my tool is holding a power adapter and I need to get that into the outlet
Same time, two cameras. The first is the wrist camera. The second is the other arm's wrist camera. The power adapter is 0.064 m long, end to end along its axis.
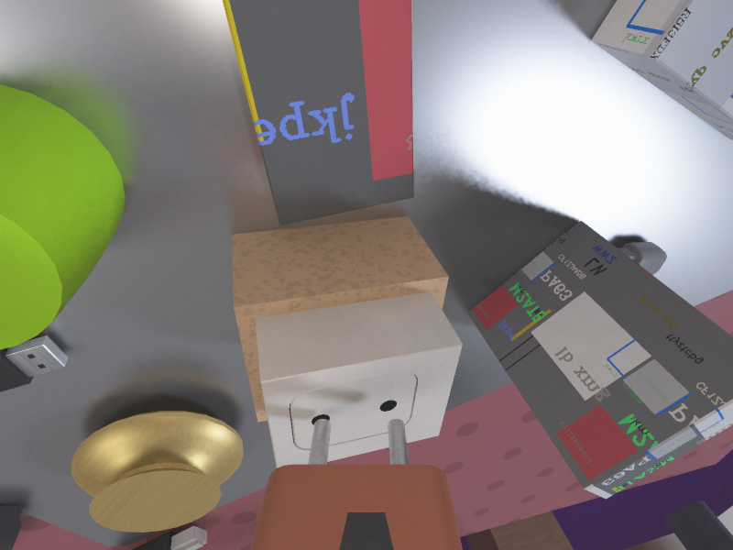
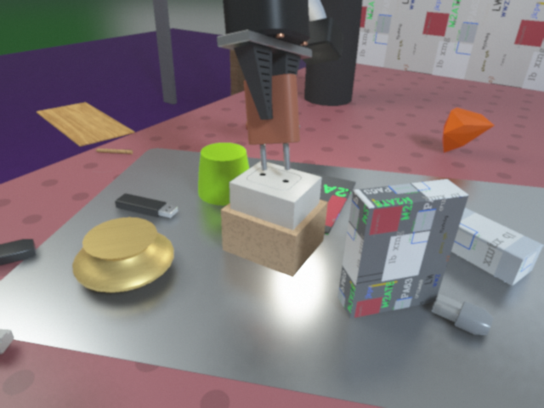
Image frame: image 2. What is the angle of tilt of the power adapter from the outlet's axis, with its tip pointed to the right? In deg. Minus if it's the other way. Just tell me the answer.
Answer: 6
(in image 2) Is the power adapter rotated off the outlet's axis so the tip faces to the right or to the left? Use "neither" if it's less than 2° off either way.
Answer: right
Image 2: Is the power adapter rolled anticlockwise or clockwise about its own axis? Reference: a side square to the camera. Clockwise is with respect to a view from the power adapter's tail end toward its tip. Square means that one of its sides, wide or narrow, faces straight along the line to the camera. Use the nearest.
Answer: clockwise
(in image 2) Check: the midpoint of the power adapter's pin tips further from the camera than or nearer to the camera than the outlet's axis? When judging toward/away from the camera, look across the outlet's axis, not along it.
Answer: further
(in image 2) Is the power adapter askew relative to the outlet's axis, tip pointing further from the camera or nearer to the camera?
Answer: nearer
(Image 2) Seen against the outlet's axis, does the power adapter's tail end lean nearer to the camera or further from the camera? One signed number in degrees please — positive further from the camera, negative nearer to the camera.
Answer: 21
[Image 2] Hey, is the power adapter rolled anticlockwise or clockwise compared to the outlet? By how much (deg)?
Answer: 0°
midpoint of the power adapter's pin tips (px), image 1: [359, 424]
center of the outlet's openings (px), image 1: [355, 412]
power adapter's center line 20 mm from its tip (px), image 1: [358, 490]
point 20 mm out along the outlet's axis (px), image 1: [375, 484]
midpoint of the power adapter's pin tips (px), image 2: [275, 170]
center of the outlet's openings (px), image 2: [274, 177]
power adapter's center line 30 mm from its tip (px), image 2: [272, 127]
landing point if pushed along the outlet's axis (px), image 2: [275, 176]
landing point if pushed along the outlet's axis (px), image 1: [354, 407]
